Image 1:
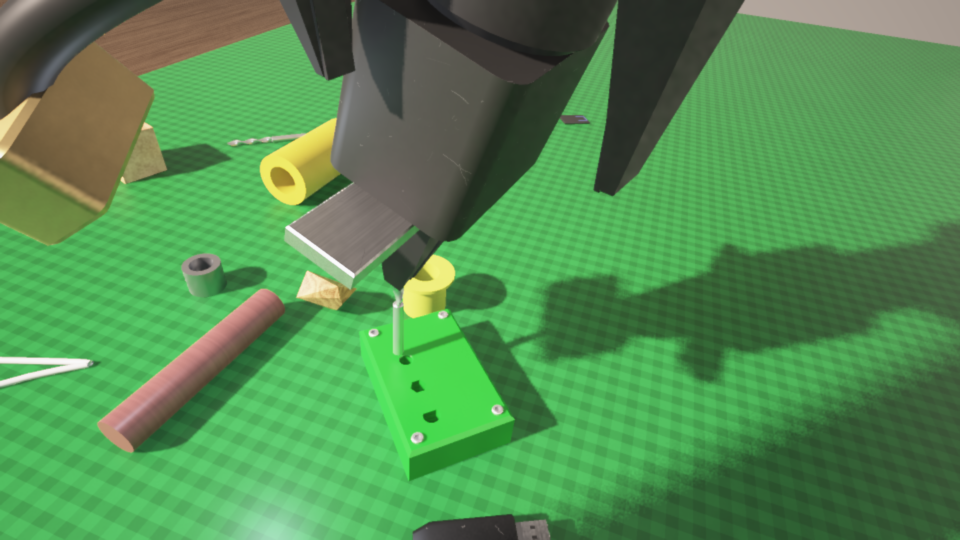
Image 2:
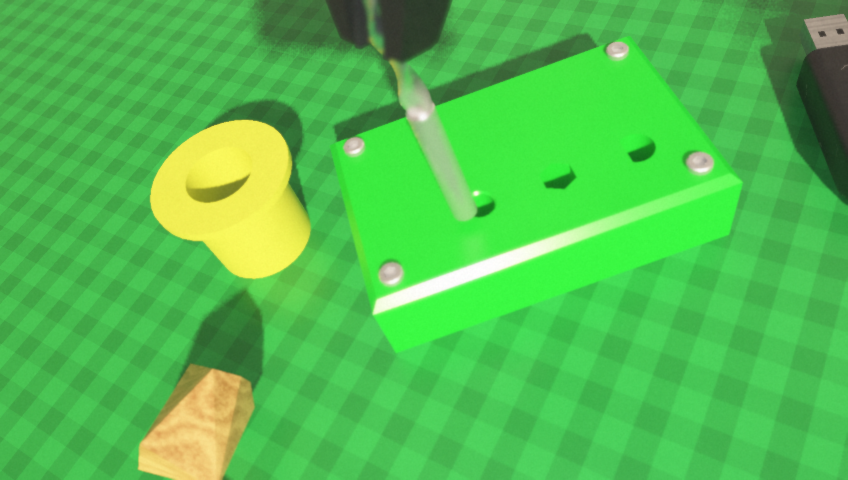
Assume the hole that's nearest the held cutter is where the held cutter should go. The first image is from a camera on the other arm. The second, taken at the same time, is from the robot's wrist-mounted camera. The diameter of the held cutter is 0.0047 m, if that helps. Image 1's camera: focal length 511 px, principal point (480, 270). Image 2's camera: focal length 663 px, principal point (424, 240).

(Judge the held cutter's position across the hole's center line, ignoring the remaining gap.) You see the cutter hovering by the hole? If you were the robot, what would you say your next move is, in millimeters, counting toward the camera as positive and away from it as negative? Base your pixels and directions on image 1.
+2.4 mm
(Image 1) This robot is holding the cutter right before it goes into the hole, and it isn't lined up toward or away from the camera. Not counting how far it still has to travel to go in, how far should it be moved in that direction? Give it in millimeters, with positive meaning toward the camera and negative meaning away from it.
+2.4 mm
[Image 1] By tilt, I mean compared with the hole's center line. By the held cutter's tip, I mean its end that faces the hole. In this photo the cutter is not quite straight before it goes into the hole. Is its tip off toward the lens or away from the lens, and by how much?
Toward the lens, 6°
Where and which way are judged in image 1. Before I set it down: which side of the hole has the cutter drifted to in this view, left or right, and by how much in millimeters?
Left, 3.3 millimeters
